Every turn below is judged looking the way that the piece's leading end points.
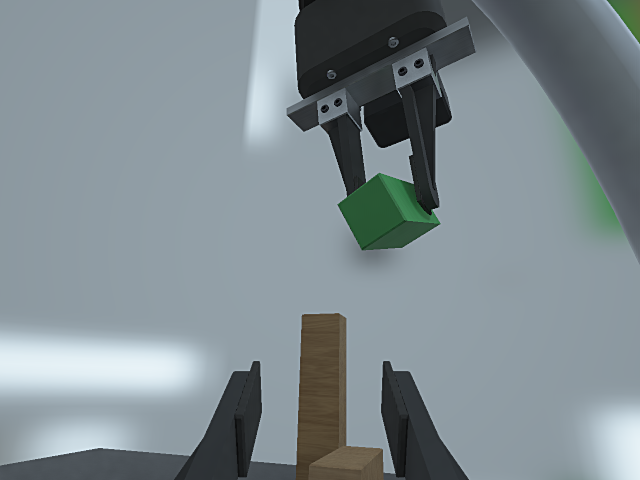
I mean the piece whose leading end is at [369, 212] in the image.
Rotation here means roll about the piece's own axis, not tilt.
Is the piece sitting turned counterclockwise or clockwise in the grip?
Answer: Clockwise
